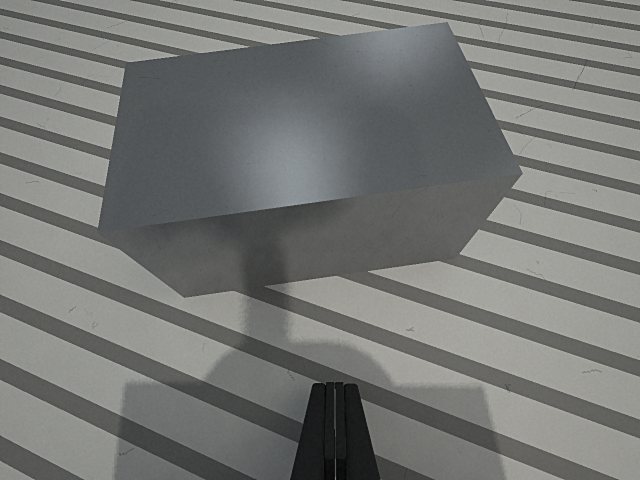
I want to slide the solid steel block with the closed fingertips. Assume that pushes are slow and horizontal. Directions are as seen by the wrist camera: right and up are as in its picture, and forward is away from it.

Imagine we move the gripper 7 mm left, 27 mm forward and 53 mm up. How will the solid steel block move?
It slides along with almost no turn.

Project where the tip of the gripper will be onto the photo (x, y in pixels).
(314, 221)

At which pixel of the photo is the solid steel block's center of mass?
(306, 169)

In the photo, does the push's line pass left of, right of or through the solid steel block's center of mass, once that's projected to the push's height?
Through it

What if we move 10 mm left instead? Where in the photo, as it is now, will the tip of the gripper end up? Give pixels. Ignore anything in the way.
(301, 394)
